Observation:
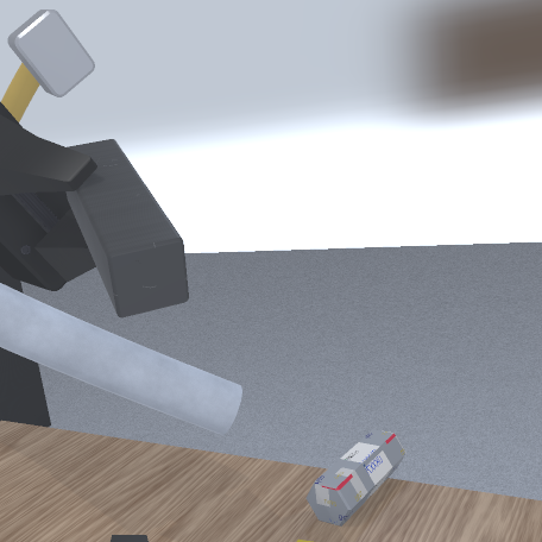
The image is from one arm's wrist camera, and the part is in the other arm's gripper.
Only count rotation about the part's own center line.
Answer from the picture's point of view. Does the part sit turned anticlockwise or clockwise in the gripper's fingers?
Clockwise

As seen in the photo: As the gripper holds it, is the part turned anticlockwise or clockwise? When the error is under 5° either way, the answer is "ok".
Clockwise

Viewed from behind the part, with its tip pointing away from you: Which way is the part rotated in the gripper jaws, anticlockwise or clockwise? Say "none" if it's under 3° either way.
Anticlockwise

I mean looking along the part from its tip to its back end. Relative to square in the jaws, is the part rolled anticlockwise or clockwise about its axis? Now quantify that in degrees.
Clockwise, 28°
